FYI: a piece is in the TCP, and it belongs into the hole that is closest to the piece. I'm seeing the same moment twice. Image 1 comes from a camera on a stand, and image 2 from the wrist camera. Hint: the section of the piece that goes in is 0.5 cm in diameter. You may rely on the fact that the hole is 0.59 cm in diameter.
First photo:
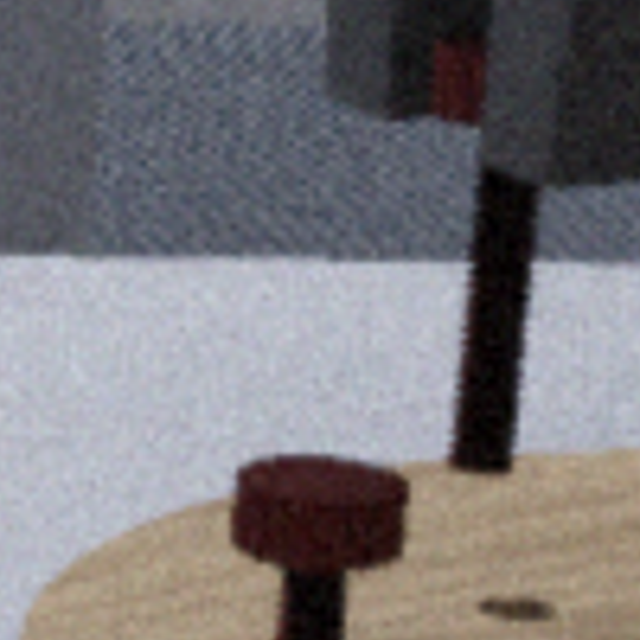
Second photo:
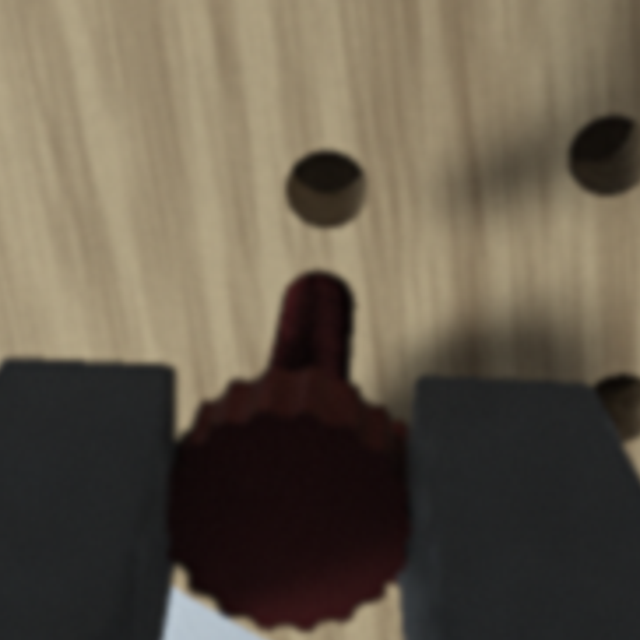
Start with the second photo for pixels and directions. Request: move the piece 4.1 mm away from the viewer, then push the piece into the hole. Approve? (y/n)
No. That move goes the wrong way. Swing the piece's rear end 2° to the right and 3° away from the viewer, pivoting on its tip. Shift the piece 4.1 mm toward the viewer. Then slide it straight in.
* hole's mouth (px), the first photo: x=517, y=609
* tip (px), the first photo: x=479, y=469
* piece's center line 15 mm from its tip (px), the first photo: x=502, y=256
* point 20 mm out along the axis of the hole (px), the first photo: x=543, y=334
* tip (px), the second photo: x=318, y=303
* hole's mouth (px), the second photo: x=326, y=189
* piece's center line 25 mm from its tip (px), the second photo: x=292, y=482
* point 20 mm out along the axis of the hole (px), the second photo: x=323, y=302
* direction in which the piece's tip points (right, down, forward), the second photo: [0.08, -0.40, 0.91]
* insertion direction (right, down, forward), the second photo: [0.04, -0.44, 0.90]
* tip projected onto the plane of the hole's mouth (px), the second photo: x=321, y=245
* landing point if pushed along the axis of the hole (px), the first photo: x=466, y=614

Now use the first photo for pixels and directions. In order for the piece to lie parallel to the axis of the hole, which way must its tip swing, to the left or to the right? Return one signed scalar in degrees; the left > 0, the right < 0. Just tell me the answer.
-1

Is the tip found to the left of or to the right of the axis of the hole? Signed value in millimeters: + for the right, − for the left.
-3.5

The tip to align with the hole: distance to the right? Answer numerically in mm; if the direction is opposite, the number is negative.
3.5
